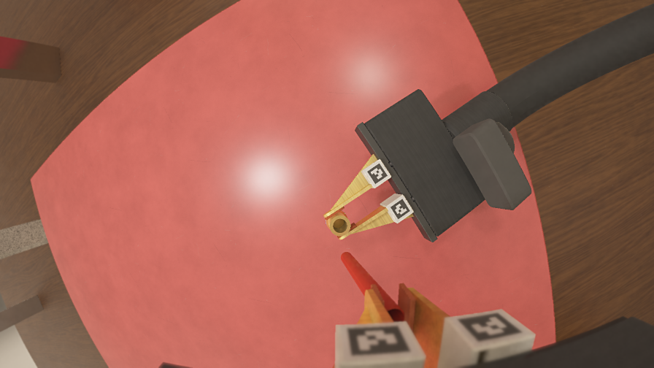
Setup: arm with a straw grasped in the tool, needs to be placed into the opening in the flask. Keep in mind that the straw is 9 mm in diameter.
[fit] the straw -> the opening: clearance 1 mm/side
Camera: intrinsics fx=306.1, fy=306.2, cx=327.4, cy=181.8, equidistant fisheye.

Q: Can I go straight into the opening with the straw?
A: Not yet. Tilt the straw's rear end 3° down in the image, pivoting on its tip. Move the straw 4.9 mm left and 24.9 mm up in the image. Then push it straight in.
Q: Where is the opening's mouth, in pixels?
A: x=340, y=225
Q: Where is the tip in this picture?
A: x=346, y=257
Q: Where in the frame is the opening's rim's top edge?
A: x=340, y=218
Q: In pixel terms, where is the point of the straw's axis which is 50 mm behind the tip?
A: x=356, y=271
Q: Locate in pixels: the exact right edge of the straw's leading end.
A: x=352, y=257
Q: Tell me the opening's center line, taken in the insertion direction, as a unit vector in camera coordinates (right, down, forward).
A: [-0.04, 0.02, 1.00]
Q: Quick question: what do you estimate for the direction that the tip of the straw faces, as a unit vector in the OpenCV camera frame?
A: [-0.07, 0.07, 1.00]
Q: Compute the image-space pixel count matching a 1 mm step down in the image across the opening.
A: 1.3
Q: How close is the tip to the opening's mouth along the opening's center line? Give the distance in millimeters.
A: Hard to tell from nearly end-on: roughly 0 to 18 mm. A side view would settle it.
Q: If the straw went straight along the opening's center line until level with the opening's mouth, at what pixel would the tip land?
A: x=346, y=257
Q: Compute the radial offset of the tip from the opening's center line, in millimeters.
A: 25.4 mm
